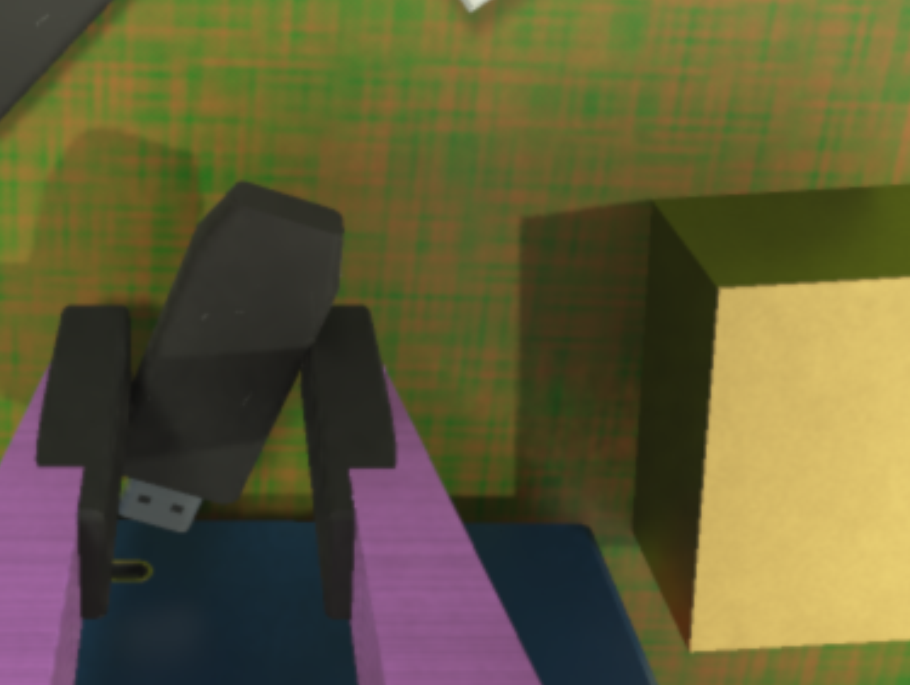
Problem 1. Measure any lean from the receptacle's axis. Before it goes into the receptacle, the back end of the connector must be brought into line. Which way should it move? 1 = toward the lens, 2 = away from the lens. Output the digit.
2
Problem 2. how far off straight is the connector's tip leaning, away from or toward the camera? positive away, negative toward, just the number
+10°
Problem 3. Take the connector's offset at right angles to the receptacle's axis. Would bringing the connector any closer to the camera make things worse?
No
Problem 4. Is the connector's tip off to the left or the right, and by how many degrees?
The left, 17°
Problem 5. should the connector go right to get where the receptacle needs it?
no
